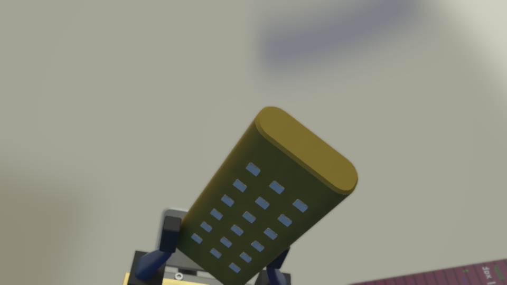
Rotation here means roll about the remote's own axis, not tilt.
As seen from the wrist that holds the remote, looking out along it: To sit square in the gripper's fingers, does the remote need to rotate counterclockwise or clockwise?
Clockwise
